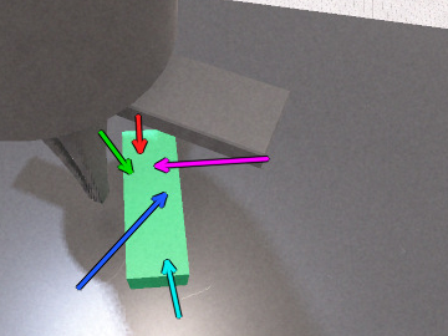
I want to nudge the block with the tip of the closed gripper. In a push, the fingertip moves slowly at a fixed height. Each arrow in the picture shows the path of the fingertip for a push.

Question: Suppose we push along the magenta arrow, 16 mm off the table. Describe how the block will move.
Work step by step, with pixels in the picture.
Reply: The push goes from (267, 158) to (156, 165).
In the picture, it goes mostly left.
The center of mass is at (153, 205). Projected to the push's height, it's at (153, 200).
The push's line passes above the center of mass.
Pushing left, above the center of mass, turns it counterclockwise.
Answer: It slides, and turns counterclockwise by about 20° (seen from above).
